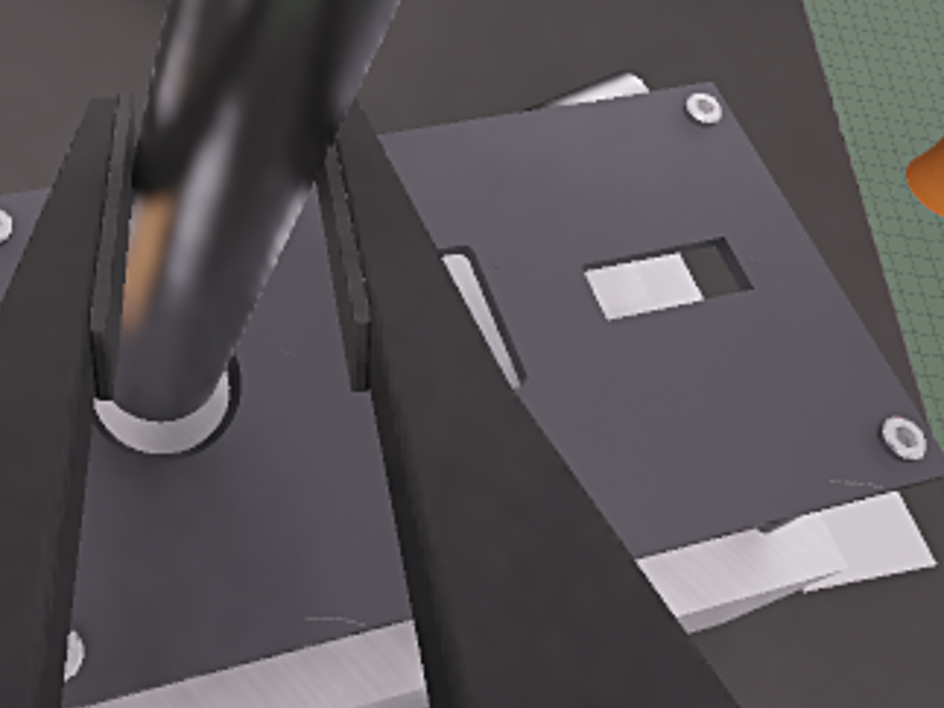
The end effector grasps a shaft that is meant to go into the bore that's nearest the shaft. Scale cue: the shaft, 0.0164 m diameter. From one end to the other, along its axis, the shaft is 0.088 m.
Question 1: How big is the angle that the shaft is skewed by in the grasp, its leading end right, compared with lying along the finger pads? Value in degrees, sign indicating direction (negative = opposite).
-11

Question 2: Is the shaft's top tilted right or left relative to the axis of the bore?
right

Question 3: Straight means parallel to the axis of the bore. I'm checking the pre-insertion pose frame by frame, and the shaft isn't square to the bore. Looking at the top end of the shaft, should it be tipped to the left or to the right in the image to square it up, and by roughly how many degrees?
To the left, about 3°

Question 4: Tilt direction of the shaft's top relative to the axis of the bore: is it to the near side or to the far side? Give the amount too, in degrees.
near side, 1°

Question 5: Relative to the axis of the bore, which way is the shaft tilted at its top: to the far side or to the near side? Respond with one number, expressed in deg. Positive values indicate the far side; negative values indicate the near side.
-1

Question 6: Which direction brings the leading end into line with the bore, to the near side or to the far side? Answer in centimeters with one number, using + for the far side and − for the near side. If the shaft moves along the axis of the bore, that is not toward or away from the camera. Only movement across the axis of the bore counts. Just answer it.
0.06

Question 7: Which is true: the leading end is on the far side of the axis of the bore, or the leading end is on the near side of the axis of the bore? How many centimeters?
near side, 0.06 cm
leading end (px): x=158, y=357
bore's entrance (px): x=161, y=380
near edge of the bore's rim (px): x=149, y=449
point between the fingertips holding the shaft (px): x=222, y=118
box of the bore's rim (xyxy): [91, 314, 230, 450]
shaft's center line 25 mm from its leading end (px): x=187, y=272
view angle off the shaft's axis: 22°
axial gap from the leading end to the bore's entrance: 0.86 cm
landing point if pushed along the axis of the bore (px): x=154, y=383
